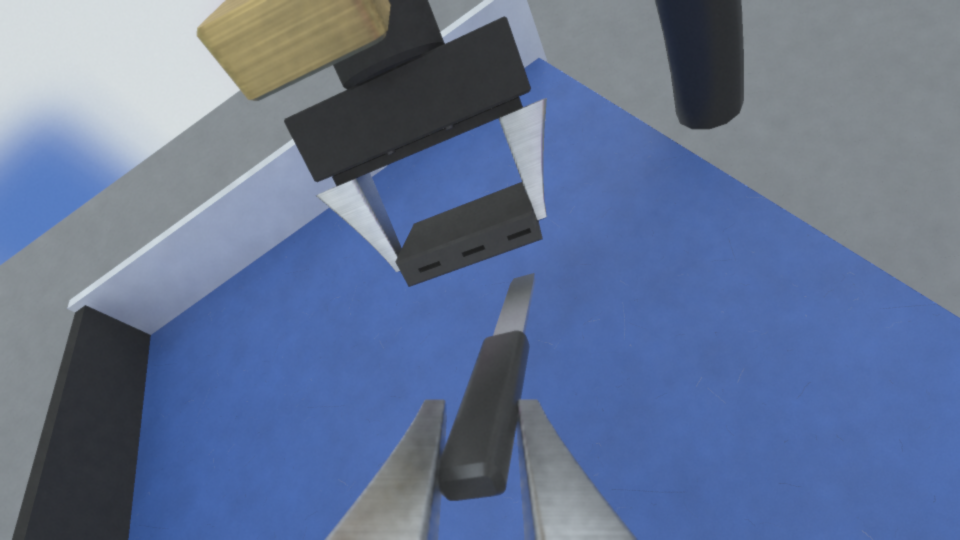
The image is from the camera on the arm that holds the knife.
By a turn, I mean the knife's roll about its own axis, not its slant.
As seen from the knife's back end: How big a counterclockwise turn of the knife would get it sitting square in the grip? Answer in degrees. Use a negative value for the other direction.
-20
